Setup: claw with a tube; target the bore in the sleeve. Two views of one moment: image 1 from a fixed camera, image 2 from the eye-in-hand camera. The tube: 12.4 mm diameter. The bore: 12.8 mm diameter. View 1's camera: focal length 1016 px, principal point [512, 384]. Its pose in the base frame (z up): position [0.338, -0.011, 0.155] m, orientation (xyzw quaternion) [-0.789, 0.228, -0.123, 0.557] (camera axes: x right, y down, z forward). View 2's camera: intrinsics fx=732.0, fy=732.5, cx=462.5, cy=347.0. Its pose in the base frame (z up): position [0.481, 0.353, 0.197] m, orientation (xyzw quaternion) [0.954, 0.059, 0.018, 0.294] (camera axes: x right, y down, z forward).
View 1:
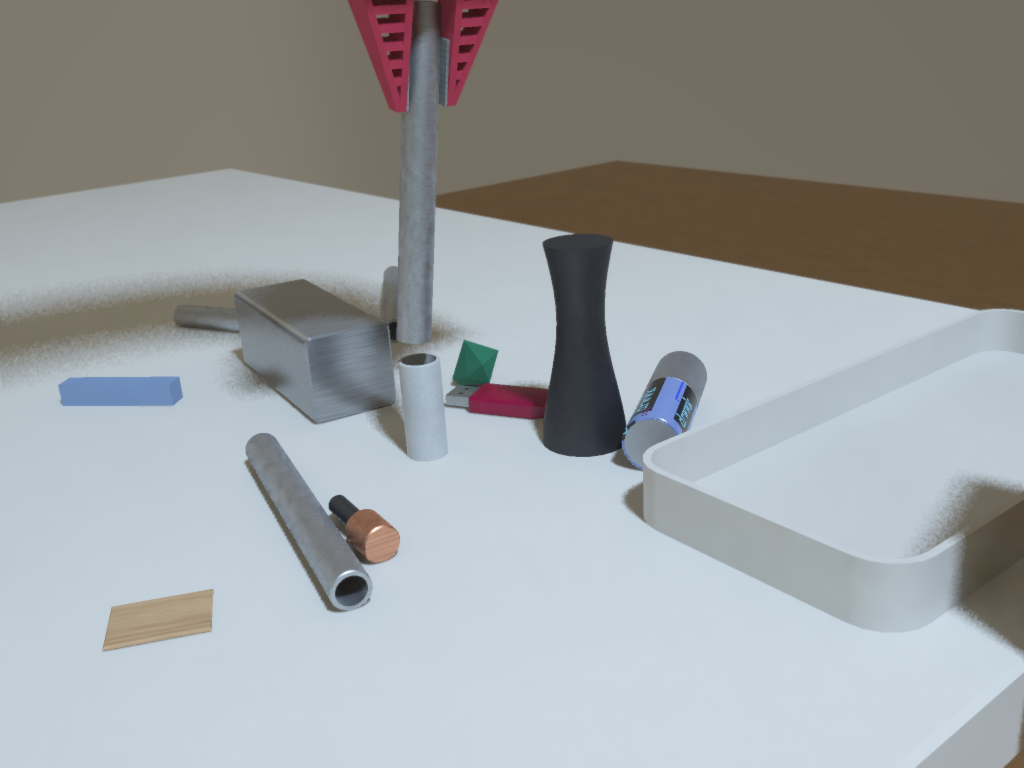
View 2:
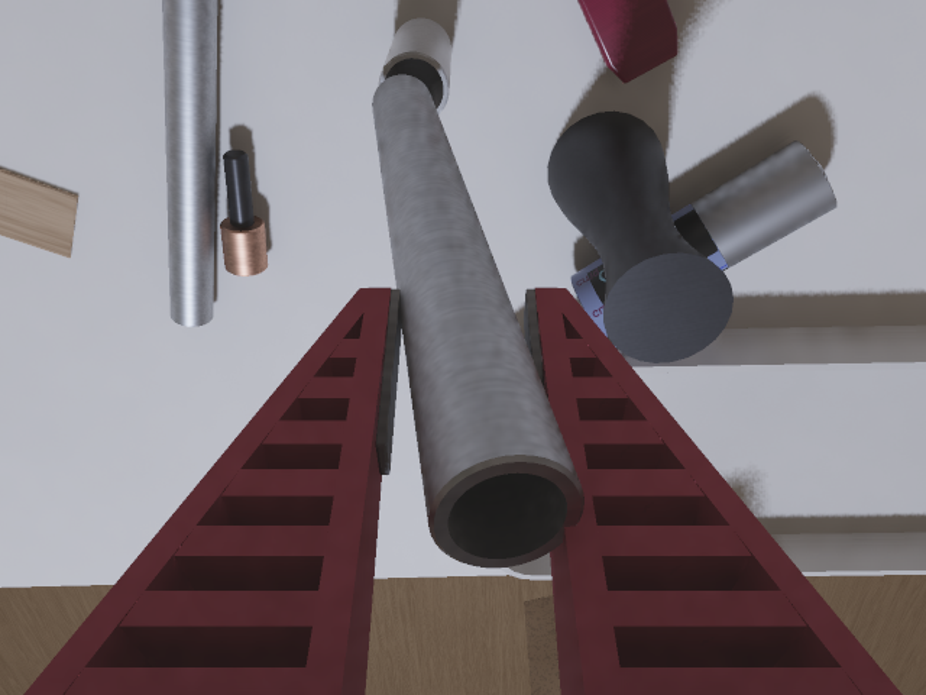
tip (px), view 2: [402, 105]

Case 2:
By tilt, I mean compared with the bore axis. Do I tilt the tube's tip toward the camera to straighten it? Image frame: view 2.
Yes.

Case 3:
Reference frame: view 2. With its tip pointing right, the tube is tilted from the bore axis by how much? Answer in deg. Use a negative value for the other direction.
-8
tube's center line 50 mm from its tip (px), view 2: [426, 200]
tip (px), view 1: [413, 339]
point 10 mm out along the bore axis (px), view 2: [411, 102]
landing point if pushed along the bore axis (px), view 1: [416, 361]
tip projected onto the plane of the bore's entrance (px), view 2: [405, 94]
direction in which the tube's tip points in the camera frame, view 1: [-0.05, 0.96, 0.27]
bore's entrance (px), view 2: [413, 89]
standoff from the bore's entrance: 8.2 mm
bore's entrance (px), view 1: [418, 359]

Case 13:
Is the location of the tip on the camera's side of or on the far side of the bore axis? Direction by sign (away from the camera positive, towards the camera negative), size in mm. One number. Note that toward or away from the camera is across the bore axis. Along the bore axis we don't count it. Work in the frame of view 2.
1.6

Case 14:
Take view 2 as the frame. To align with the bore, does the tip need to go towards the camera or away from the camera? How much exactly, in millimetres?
towards, 1.6 mm
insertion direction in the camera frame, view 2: [0.00, -0.56, 0.83]
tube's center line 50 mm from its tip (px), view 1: [417, 198]
